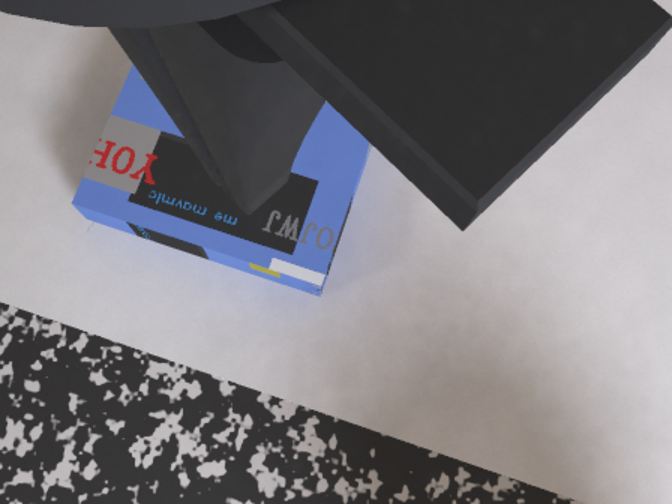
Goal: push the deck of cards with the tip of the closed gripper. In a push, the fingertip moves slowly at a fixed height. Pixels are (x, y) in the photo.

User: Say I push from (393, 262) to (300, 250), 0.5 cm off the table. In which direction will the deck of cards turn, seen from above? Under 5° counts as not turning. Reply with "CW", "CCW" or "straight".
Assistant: CW
